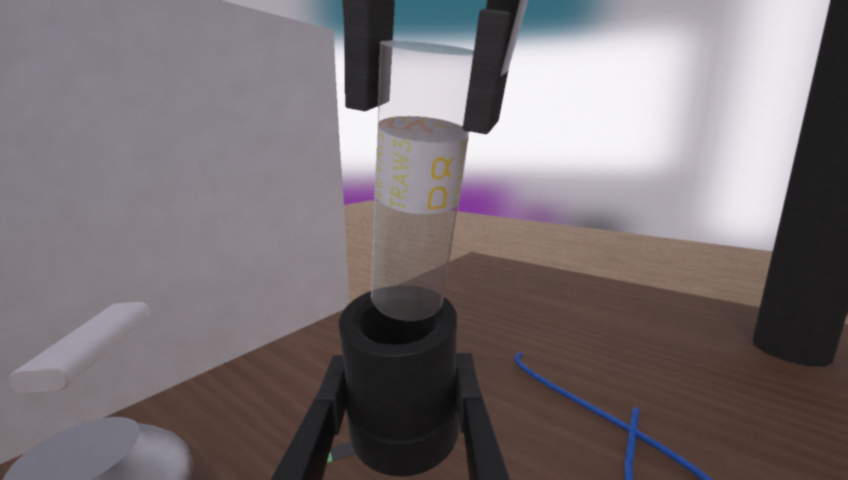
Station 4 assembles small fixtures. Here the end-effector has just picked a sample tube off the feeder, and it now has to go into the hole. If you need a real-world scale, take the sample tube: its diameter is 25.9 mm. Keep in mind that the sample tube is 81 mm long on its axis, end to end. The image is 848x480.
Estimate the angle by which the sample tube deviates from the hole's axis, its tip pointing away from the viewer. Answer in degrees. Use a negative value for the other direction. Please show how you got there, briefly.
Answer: If it were straight, the sample tube would be seen about 57° from end-on
It's seen about 50° from end-on
Its back end leans 57 - 50 = 7° toward the viewer, so its tip points away from the viewer
So: 7

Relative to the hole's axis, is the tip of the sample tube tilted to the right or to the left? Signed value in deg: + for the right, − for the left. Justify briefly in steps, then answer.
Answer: Tip at [407, 297]
50 mm back along its center line: [420, 165]
If it were straight, that would be at [400, 159]
The difference has a component of 18.3 px to the right
At about 3.33 px/mm, that's 18.3 / 3.33 = 5.5 mm
Its back end leans asin(5.5 / 50) = 6° that way, so its tip points to the left
So: -6

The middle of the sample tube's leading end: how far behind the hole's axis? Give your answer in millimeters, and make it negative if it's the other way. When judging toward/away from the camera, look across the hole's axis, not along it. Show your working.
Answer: Tip at [407, 297], hole at [398, 315]
Gap along the axis ≈ 6.2 mm
Pushed straight in, it lands at [407, 312]
Its miss has a component of 2.8 px away from the viewer
Scale that way ≈ 1.61 px/mm
Offset = 2.8 / 1.61 = 1.7 mm
So: 1.7

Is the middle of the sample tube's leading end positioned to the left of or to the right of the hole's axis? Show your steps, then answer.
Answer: Tip at [407, 297], hole at [398, 315]
Gap along the axis ≈ 6.2 mm
Pushed straight in, it lands at [407, 312]
Its miss has a component of 10.0 px to the right
Scale that way ≈ 2.76 px/mm
Offset = 10.0 / 2.76 = 3.6 mm
So: Right

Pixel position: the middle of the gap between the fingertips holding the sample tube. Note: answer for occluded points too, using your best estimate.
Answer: [422, 115]

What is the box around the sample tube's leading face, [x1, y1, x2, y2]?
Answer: [374, 278, 439, 320]

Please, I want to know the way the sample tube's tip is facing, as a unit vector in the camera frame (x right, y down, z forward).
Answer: [-0.10, 0.85, 0.51]
